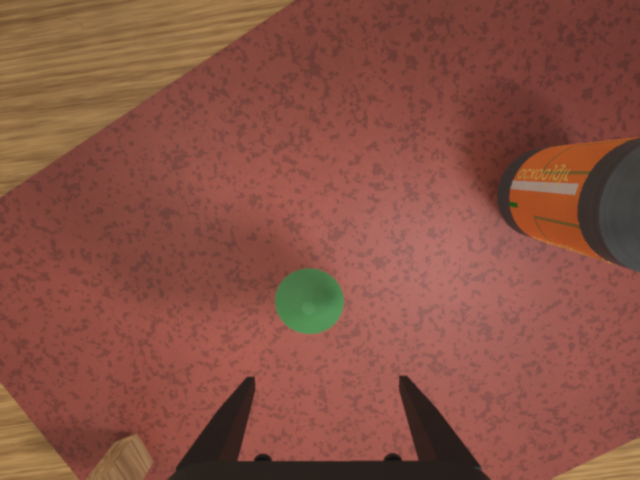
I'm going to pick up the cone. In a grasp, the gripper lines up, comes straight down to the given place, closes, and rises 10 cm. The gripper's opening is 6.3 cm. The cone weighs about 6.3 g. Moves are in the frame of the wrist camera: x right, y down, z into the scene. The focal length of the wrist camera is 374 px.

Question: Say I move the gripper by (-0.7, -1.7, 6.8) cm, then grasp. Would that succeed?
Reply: No.

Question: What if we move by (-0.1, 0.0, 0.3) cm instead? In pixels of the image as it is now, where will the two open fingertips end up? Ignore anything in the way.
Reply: (253, 379) and (393, 379)

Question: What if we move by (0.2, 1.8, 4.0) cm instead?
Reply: (271, 387) and (387, 386)

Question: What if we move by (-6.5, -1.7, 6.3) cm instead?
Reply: (166, 314) and (270, 313)

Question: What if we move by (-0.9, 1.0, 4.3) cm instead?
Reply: (252, 372) and (366, 371)

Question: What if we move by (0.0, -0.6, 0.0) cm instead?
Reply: (255, 368) and (398, 367)

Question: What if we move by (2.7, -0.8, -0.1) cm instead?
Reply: (317, 365) and (462, 364)

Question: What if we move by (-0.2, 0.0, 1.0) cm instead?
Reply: (255, 374) and (390, 373)

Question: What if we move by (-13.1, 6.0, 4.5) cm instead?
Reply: (35, 459) and (147, 459)
